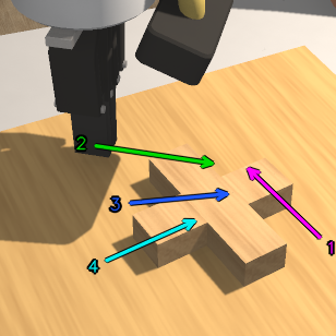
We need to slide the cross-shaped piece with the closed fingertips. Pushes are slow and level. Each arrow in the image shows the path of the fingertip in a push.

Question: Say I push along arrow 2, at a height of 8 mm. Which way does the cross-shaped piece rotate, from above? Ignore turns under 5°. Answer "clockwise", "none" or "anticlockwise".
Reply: clockwise
